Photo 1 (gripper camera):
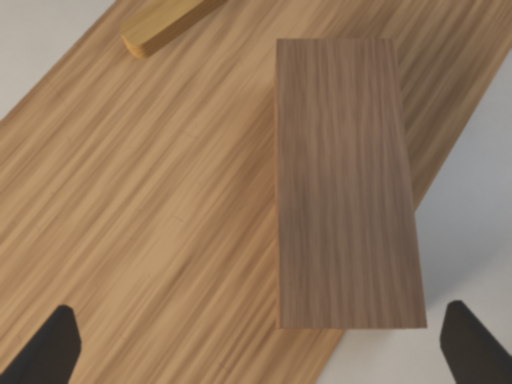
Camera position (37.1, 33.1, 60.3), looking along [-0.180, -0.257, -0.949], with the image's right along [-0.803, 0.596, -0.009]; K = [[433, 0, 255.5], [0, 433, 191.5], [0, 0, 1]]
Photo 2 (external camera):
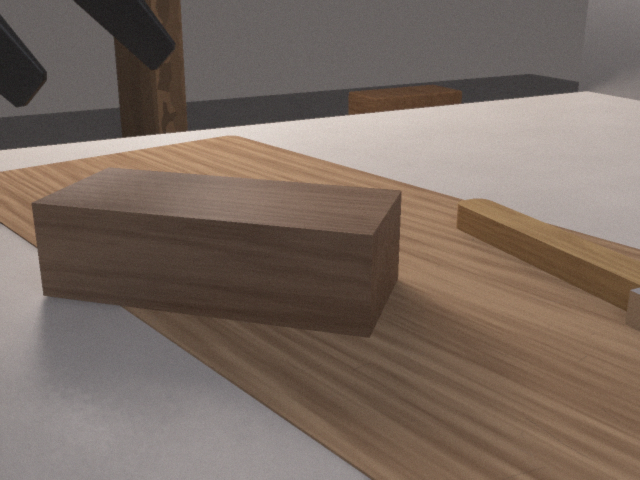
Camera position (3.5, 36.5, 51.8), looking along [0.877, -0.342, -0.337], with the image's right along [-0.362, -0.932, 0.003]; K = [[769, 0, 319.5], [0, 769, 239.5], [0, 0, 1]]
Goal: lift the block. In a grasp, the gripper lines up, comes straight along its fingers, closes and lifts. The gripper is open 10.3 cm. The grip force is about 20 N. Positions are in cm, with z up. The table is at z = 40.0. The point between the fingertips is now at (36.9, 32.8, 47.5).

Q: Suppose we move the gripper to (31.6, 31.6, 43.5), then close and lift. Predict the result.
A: It's held firmly, and lifts cleanly.
